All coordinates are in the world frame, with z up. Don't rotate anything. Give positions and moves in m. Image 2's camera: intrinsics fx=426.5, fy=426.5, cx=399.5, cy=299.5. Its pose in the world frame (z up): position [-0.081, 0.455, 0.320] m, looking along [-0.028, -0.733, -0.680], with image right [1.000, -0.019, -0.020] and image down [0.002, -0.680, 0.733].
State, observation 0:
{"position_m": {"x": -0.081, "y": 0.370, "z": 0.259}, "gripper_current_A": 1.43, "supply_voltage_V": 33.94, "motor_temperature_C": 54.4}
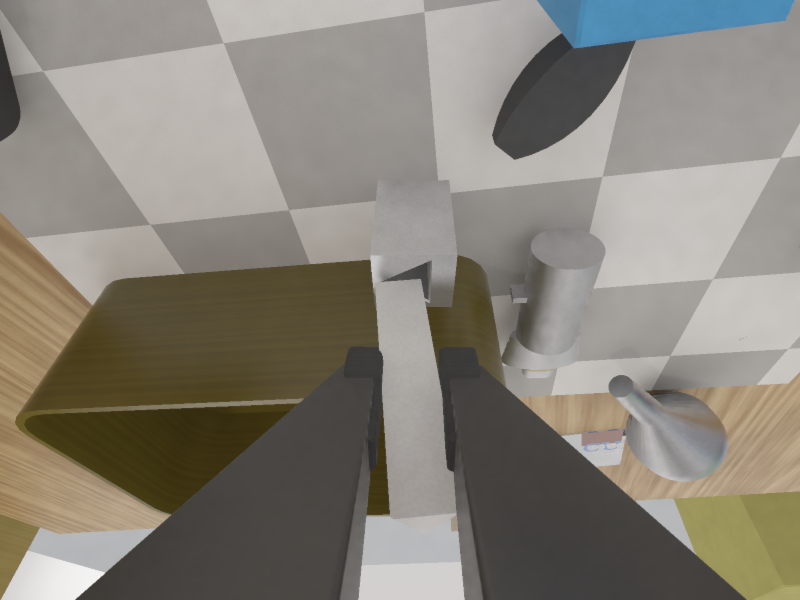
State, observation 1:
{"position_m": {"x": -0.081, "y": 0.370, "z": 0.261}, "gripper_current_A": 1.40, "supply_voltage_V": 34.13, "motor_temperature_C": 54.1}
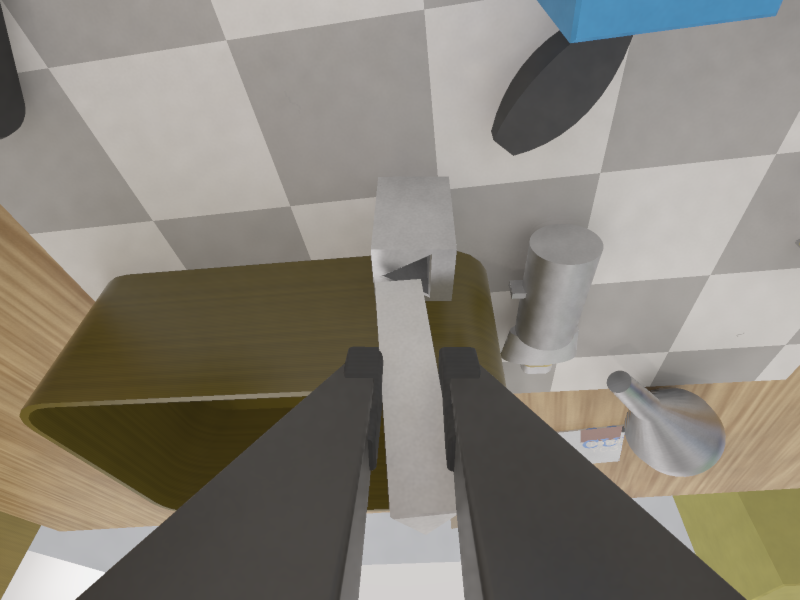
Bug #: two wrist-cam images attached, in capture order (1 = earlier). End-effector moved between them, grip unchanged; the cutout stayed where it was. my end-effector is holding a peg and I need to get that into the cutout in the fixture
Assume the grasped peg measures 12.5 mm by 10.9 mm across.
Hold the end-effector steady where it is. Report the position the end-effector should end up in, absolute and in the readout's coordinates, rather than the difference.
{"x": -0.081, "y": 0.370, "z": 0.261}

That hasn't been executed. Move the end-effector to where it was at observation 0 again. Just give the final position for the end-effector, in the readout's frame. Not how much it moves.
{"x": -0.081, "y": 0.370, "z": 0.259}
